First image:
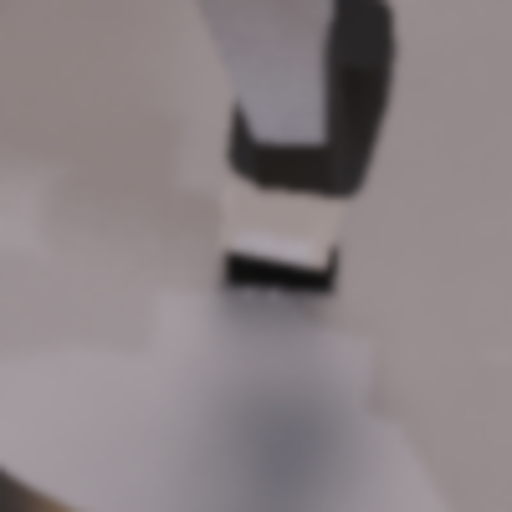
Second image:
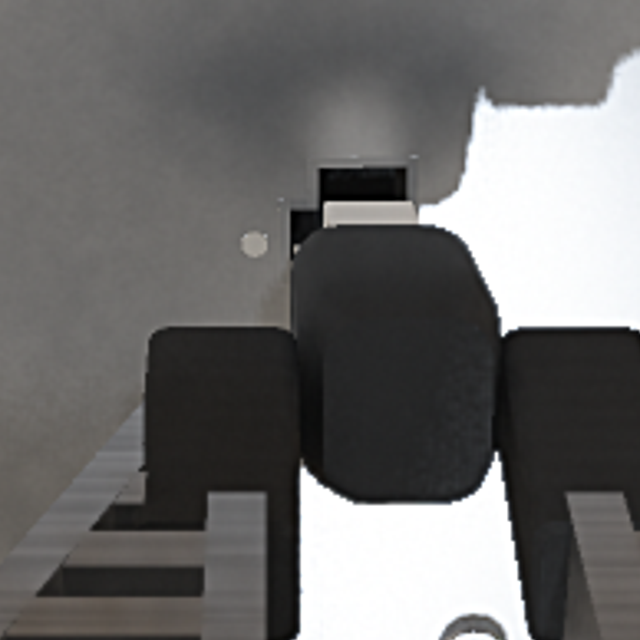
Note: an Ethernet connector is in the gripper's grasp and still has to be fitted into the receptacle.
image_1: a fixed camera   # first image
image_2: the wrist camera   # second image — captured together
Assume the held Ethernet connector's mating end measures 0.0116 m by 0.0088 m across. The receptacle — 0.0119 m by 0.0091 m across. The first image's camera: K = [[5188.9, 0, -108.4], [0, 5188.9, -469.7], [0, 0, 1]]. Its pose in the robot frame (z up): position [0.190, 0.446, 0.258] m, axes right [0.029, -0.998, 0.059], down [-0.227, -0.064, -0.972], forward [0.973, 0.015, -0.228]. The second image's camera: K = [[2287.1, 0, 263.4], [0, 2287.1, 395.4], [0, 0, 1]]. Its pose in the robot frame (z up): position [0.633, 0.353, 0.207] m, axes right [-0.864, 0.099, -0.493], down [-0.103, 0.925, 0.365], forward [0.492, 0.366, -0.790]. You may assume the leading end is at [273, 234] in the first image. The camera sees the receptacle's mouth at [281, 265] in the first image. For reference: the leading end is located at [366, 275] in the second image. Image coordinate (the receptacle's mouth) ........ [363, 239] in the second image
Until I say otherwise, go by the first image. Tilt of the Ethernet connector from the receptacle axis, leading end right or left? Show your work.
Leading end at [273, 234]
10 mm back along its center line: [289, 177]
If it were straight, that would be at [277, 174]
The difference has a component of 12.1 px right
At about 9.54 px/mm, that's 12.1 / 9.54 = 1.3 mm
Its back end leans asin(1.3 / 10) = 7° that way, so its leading end points left
Answer: Left
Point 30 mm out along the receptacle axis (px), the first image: [294, 81]
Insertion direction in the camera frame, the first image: [0.01, 0.73, 0.69]
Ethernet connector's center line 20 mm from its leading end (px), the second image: [387, 345]
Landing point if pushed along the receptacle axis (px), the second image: [363, 252]
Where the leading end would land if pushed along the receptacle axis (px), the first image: [271, 264]

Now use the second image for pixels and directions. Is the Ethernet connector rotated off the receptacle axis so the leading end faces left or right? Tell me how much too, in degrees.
2° left
